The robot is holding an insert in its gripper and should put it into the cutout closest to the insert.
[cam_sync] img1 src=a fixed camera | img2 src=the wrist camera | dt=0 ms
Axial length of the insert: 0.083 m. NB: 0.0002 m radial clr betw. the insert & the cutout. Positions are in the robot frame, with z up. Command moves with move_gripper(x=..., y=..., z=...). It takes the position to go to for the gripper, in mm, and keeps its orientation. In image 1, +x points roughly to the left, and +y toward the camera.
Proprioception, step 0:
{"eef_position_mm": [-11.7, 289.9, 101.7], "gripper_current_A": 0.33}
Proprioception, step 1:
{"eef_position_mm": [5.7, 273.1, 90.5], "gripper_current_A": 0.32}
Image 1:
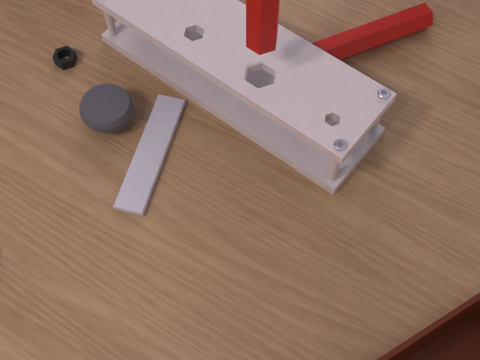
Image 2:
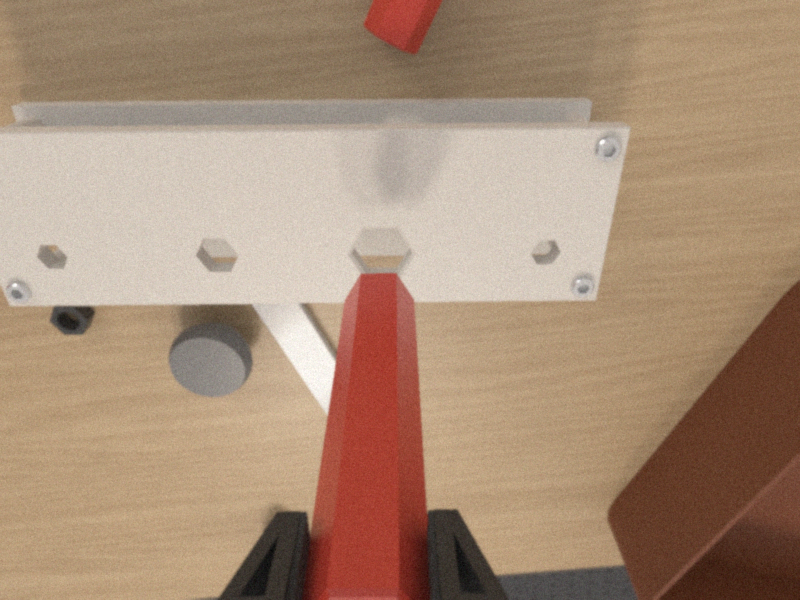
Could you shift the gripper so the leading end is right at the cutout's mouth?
move_gripper(x=5.6, y=273.2, z=64.6)
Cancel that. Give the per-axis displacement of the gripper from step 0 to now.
[17.4, -16.8, -11.2]
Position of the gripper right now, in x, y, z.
[5.7, 273.1, 90.5]
